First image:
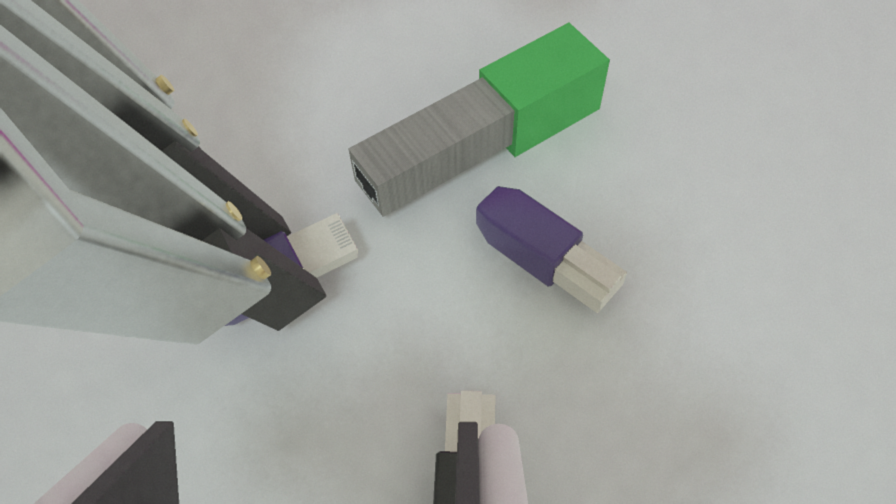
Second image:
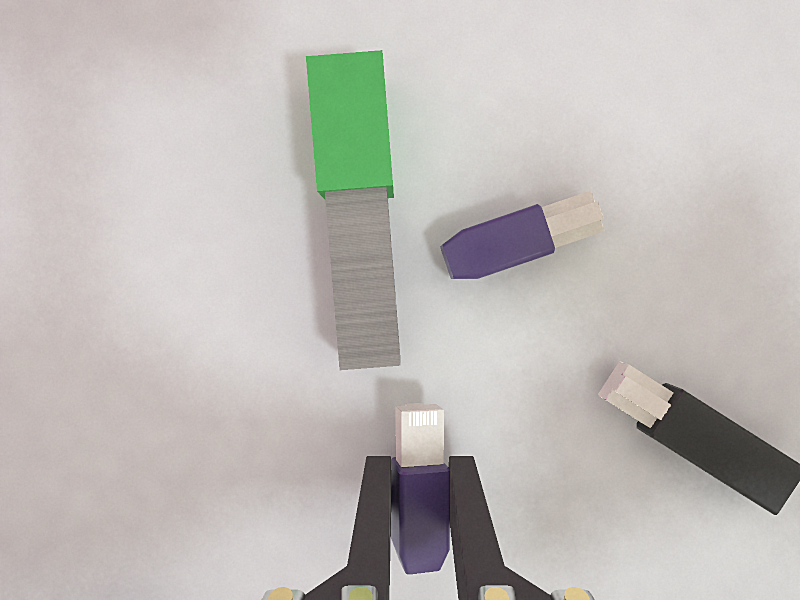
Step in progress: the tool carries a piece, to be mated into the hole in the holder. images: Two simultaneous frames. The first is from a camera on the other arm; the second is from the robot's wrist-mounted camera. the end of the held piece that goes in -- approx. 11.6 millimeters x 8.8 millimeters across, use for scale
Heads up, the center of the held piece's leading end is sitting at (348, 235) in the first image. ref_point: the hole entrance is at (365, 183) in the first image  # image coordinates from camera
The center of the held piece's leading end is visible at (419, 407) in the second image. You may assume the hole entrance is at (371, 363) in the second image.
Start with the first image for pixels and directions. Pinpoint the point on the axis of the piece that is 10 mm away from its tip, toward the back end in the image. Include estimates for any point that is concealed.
(314, 251)
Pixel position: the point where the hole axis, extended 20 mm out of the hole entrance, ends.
(302, 217)
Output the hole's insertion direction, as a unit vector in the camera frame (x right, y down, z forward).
[0.83, -0.49, 0.28]
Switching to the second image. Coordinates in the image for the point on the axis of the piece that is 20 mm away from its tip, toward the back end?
(419, 480)
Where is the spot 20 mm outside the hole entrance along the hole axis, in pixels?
(377, 437)
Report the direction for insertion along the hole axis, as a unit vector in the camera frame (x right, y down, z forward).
[-0.08, -1.00, -0.03]
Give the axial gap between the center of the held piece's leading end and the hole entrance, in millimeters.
12.8
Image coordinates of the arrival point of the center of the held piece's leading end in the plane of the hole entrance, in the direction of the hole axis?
(415, 360)
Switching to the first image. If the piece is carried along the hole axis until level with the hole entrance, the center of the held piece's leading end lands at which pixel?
(388, 212)
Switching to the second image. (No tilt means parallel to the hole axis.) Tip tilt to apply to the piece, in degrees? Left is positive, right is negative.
+4.5°
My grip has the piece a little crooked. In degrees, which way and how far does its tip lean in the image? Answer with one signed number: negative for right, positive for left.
-4.5°
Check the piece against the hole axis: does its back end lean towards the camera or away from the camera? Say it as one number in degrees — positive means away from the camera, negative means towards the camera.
+0.3
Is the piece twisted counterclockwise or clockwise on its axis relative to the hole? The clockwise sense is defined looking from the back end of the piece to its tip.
clockwise
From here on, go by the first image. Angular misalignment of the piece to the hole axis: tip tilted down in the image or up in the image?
down
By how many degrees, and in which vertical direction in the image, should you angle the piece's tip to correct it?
3.7° up
